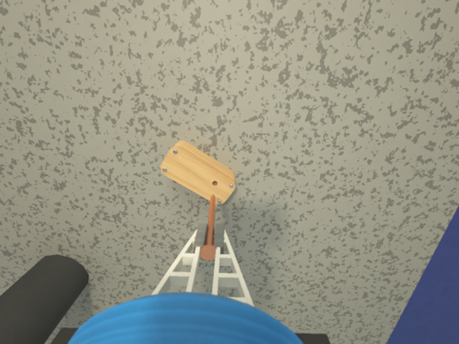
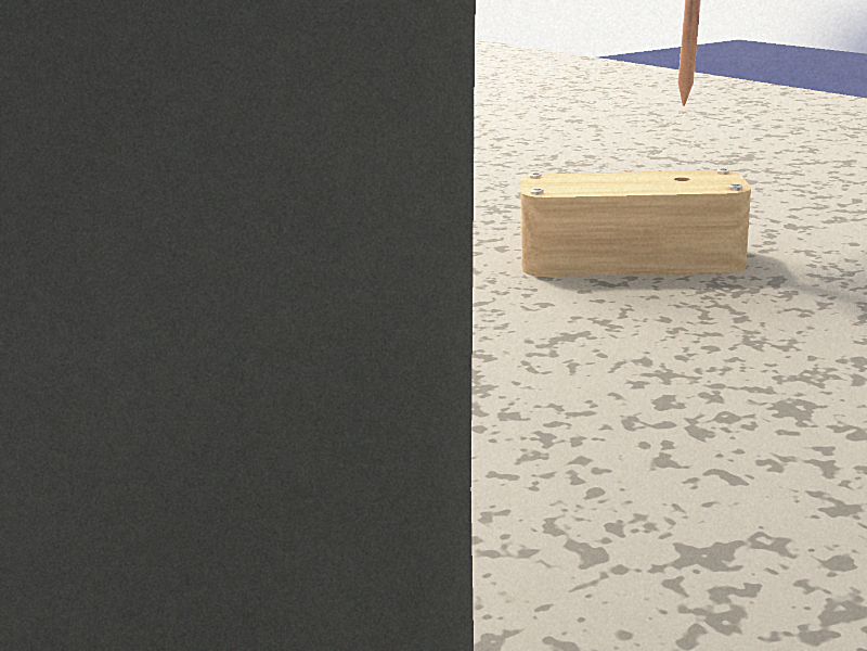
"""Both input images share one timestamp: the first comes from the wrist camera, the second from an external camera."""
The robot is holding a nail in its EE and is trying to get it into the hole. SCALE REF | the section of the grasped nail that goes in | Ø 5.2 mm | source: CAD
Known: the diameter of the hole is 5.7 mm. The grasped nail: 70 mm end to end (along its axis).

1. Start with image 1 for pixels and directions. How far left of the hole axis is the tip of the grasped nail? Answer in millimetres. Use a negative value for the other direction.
-0.2
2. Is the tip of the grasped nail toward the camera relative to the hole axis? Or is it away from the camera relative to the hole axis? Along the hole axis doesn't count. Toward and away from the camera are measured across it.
Toward
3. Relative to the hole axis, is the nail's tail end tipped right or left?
Right
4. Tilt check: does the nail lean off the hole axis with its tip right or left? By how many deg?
3 degrees left
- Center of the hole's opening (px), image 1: [215, 183]
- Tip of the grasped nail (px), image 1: [213, 194]
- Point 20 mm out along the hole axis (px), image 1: [213, 192]
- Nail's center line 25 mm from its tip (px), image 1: [212, 209]
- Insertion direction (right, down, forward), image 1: [0.00, -0.38, 0.92]
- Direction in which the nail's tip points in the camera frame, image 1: [-0.04, -0.40, 0.92]
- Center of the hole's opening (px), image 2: [682, 179]
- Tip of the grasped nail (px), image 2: [683, 105]
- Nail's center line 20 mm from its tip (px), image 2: [688, 45]
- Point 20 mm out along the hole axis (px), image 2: [684, 121]
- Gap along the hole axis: 25.3 mm
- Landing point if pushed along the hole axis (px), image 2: [680, 178]
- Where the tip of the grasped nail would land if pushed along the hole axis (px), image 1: [215, 182]
